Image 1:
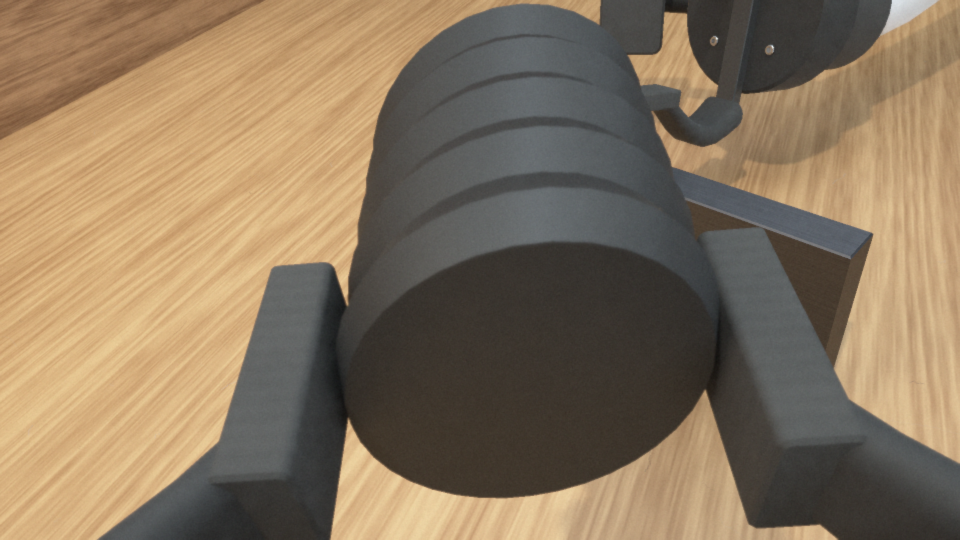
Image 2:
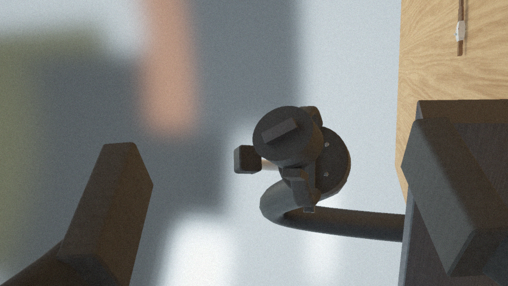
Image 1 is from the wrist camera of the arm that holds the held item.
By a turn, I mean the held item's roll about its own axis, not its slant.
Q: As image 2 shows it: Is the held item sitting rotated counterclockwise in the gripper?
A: yes

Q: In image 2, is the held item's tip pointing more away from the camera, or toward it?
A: toward

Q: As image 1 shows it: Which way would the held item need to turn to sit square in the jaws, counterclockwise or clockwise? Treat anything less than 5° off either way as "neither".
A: counterclockwise

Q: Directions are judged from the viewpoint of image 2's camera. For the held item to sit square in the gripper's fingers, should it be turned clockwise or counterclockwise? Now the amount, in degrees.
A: clockwise, 26°

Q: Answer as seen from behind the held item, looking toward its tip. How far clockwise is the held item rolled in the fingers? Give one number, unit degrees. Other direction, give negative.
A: +26
